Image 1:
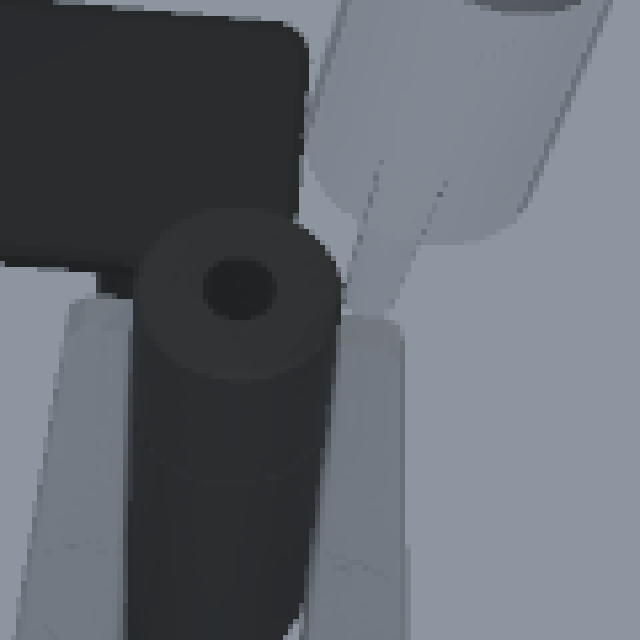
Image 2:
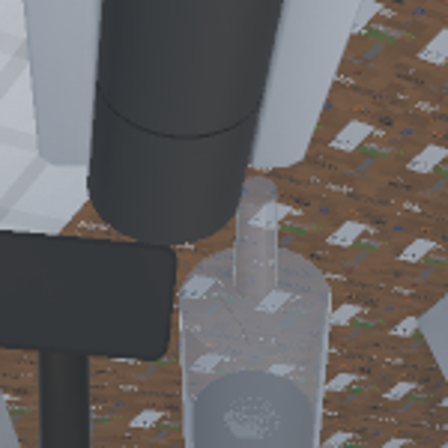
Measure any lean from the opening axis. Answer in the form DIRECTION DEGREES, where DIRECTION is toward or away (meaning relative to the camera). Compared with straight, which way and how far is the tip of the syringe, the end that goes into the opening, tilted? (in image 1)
toward 4

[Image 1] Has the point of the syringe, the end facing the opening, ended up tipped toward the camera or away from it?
Toward the camera

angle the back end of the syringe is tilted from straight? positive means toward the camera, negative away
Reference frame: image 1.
-4°

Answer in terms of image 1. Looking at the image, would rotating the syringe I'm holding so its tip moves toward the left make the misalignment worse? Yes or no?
Yes

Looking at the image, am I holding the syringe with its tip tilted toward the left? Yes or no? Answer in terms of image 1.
Yes

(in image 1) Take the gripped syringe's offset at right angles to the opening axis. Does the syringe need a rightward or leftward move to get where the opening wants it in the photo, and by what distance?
Leftward, 9.9 mm

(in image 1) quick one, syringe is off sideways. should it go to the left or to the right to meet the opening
to the left
